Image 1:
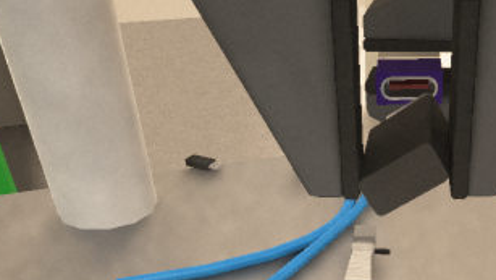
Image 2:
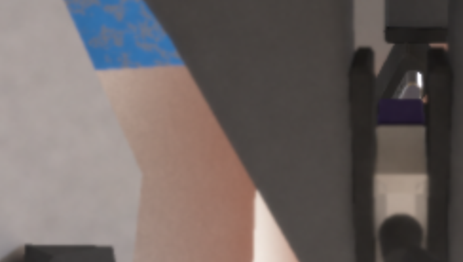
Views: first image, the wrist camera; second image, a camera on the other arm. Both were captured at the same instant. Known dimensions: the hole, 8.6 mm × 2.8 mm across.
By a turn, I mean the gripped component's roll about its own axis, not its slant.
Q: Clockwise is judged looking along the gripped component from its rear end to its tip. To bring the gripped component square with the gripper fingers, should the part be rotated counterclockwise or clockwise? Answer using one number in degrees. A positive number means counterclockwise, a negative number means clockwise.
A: -31
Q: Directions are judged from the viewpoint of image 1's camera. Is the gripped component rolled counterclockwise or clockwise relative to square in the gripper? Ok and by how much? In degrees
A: counterclockwise, 31°
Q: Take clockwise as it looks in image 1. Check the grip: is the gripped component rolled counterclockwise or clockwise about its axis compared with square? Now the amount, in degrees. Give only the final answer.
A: counterclockwise, 31°
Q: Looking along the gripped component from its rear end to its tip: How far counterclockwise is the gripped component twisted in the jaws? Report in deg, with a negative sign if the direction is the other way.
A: 31
